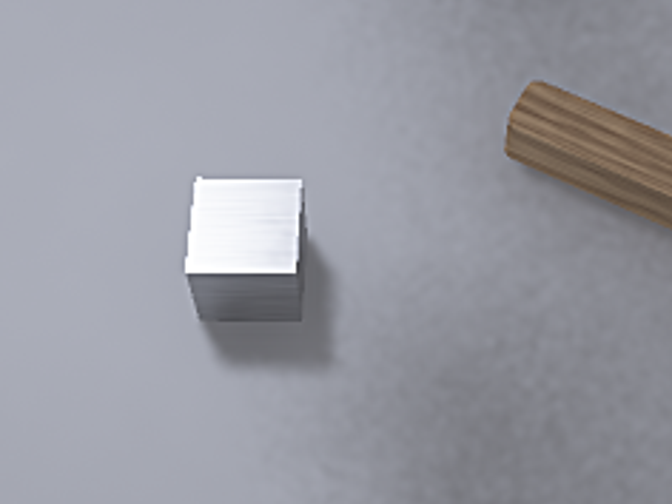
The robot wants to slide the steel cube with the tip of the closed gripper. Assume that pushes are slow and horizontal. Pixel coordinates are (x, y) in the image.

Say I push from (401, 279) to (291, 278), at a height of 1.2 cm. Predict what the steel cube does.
It slides, and turns clockwise by about 10° (seen from above).

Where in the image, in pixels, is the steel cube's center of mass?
(249, 251)

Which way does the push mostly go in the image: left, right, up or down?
left
